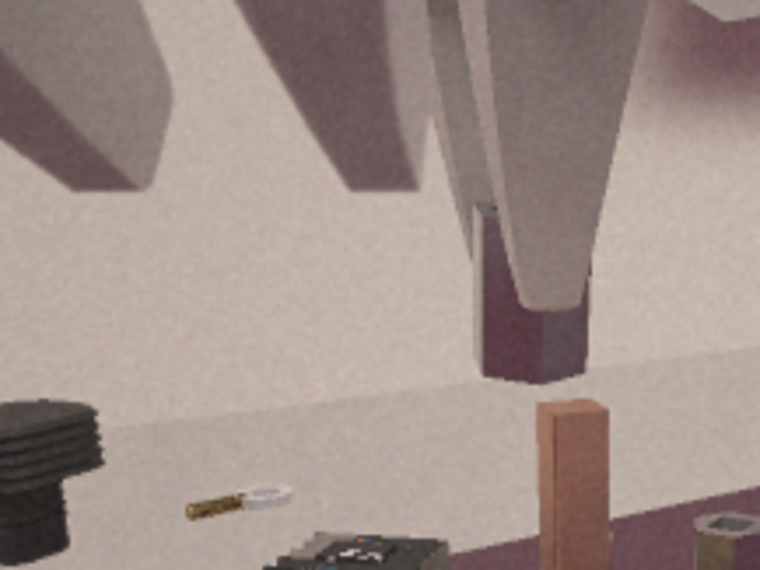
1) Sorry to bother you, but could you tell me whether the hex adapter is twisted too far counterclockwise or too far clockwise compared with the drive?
Counterclockwise

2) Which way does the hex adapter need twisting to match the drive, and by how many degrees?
Clockwise, 23.6°

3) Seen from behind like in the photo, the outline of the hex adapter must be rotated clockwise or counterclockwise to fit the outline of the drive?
clockwise

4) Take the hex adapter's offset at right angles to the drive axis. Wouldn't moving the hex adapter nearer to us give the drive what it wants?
Yes

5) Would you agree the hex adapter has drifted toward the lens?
No

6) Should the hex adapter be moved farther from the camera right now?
No

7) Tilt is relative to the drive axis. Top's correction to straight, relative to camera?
9.1° away from the camera.

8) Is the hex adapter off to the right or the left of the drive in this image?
The left

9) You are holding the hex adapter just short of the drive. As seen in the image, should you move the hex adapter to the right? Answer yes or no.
Yes

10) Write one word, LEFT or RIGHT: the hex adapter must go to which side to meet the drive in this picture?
RIGHT

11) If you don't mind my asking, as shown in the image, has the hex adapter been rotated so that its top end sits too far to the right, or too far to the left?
Its top end sits 3.1° too far to the right.
